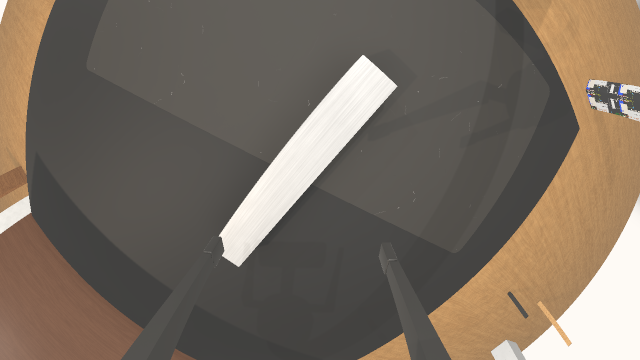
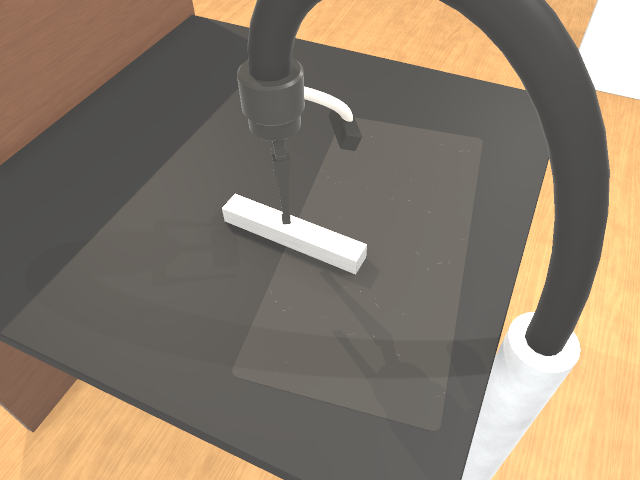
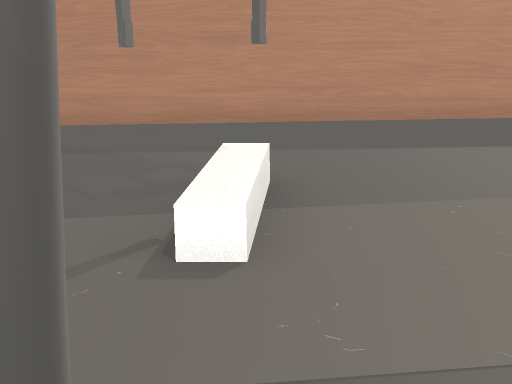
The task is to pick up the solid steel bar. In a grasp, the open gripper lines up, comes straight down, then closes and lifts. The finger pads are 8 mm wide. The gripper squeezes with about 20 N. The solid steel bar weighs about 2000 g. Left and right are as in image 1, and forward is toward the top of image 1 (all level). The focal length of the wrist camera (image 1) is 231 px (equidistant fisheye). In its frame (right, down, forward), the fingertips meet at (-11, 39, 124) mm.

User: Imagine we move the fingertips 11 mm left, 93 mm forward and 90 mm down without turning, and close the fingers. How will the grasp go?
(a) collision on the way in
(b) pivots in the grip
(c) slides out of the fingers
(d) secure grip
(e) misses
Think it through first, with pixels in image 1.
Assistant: Open fingertips: (240, 84) and (348, 83)
Their height above the table: 18 mm
Way in: a finger hits the solid steel bar at (351, 76).
Answer: a

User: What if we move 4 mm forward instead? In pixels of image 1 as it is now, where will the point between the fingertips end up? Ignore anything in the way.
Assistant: (299, 243)

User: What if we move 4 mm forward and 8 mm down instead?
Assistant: (300, 235)

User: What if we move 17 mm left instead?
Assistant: (269, 248)

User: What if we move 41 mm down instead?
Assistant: (304, 214)
